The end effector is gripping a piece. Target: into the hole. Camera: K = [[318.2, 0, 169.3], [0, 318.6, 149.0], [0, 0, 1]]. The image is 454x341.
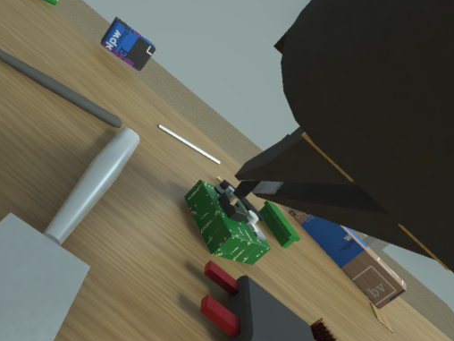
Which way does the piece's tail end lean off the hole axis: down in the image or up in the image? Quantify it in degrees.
3 degrees up

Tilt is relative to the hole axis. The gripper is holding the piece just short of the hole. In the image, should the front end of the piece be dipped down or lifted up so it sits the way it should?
up

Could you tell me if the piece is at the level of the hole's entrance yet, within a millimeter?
yes

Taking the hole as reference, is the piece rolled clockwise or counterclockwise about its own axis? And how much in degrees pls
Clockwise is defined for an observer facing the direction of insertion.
Unclear from this view: somewhere between 48 degrees clockwise and 7 degrees clockwise. A closer look or another angle would help.
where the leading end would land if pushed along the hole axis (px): [231, 203]
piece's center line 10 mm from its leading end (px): [243, 190]

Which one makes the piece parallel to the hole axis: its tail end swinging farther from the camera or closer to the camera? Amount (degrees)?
0 degrees
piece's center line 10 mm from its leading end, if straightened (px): [243, 190]
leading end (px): [231, 203]
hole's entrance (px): [236, 203]
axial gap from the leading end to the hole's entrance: 0.3 mm
